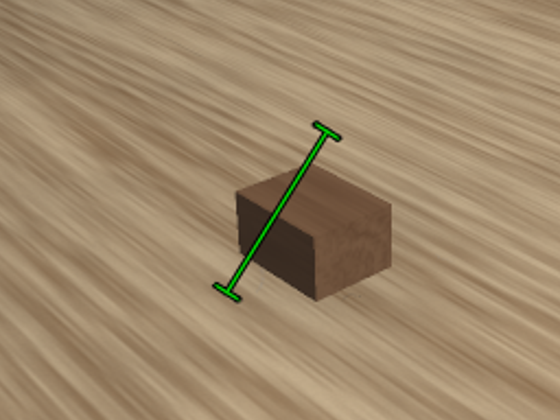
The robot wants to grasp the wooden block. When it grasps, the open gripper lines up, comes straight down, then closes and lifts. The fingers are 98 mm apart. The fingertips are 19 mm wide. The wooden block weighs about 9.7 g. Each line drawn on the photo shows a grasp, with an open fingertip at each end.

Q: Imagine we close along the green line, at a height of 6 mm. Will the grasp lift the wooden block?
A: No
